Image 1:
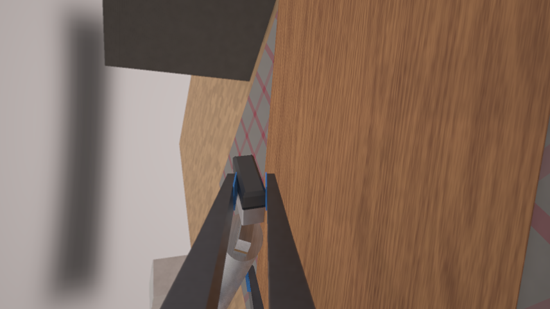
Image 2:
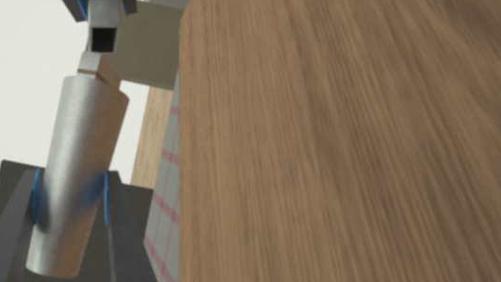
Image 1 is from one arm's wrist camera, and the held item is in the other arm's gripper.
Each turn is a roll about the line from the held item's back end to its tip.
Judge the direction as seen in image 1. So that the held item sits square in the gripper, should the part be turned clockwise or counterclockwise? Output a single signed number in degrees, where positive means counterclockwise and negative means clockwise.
20
